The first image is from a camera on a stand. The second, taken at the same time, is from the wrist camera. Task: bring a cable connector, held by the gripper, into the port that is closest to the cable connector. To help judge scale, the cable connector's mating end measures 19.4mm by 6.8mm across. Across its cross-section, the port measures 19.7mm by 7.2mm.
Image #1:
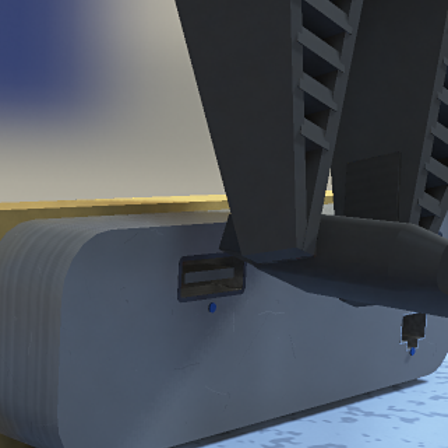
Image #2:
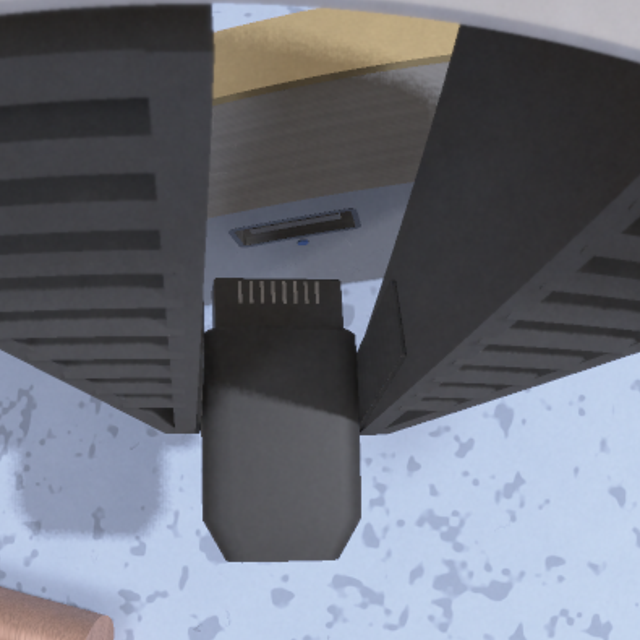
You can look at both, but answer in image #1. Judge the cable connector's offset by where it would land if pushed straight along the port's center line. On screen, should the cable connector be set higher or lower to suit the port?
lower

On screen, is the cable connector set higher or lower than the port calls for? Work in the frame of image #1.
higher

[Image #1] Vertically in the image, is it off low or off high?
High

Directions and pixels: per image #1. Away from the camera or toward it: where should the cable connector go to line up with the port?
Away from it

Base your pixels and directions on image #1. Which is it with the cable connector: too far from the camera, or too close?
Too close to the camera, 4.4 mm.

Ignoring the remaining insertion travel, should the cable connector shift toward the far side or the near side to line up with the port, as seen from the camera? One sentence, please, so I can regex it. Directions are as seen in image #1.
It should shift toward the far side.

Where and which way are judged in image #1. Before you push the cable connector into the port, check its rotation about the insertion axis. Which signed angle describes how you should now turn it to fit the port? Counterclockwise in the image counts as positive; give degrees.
+20°

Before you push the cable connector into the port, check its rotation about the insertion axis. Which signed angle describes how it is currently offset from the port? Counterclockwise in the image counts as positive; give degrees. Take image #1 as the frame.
-20°

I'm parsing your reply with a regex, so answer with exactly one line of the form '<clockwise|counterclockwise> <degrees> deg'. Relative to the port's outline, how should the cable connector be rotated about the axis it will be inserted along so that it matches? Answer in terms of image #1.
counterclockwise 20 deg

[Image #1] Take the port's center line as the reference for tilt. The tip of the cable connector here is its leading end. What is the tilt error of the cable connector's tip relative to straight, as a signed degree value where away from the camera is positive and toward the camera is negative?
+4°

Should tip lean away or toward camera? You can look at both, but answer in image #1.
toward
